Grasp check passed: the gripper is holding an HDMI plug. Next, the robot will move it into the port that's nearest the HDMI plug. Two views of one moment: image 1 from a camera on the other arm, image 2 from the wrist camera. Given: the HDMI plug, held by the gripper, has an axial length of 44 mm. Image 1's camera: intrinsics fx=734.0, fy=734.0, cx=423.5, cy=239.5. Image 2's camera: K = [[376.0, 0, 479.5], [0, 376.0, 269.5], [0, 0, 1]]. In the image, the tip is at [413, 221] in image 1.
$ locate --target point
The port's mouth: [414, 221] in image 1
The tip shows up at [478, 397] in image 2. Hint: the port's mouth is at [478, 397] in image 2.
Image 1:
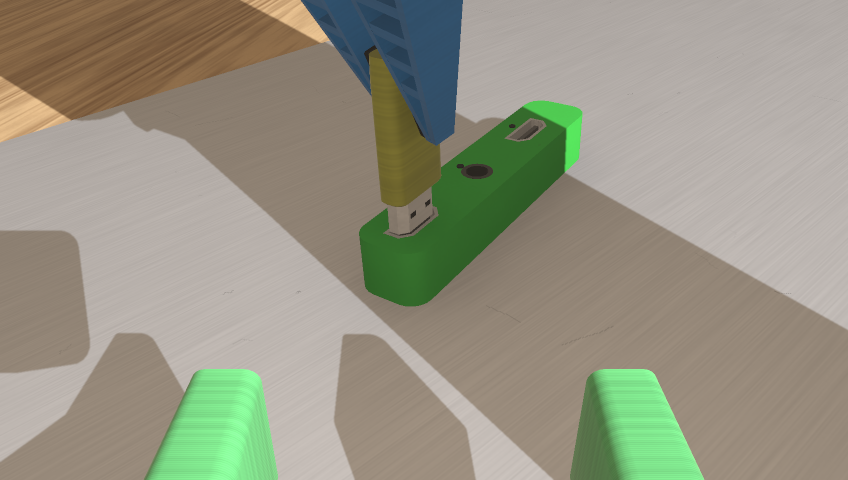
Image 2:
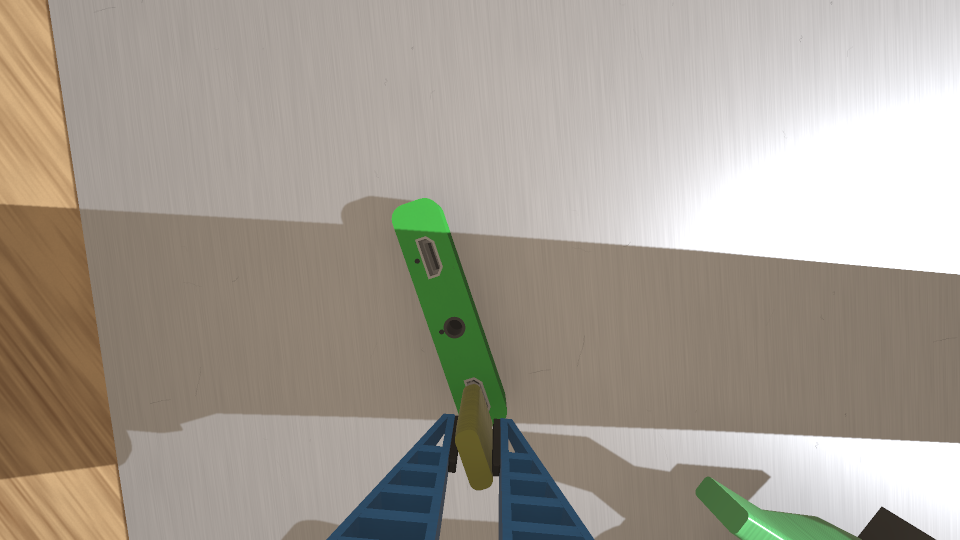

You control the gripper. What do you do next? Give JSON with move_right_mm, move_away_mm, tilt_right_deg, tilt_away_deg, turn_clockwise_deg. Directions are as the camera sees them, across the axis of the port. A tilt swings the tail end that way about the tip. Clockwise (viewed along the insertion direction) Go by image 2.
{"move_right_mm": -0.1, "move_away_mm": -0.2, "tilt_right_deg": 0, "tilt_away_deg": 0, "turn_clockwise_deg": 0}
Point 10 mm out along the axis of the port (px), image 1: [412, 185]
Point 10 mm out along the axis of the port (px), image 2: [477, 407]
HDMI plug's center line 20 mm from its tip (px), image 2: [476, 420]
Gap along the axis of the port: 0 mm
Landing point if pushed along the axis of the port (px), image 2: [478, 397]
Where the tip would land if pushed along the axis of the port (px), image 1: [414, 221]
